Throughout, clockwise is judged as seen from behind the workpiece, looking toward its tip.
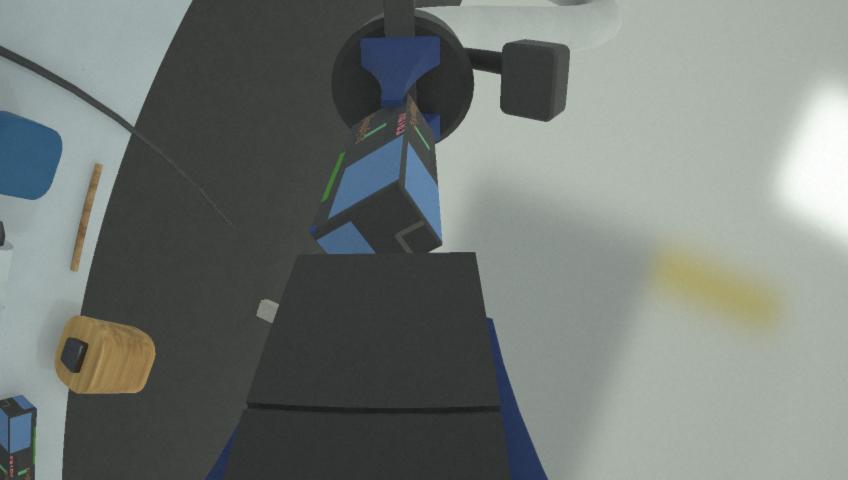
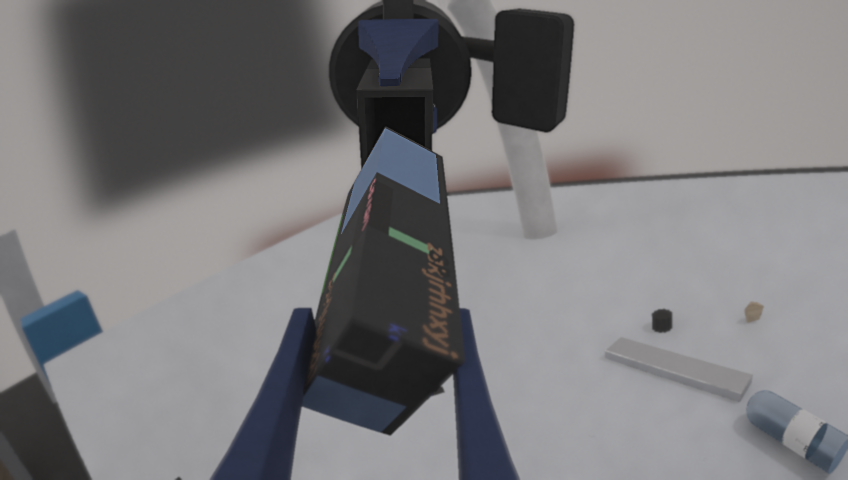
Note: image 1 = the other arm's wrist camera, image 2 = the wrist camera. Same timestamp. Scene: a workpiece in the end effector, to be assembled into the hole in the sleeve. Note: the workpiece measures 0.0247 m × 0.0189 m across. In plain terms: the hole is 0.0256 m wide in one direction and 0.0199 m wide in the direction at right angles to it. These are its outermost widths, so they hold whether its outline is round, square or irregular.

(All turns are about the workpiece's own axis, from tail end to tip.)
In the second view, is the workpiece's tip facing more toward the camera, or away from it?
away
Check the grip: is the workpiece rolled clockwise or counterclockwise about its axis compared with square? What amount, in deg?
clockwise, 30 degrees
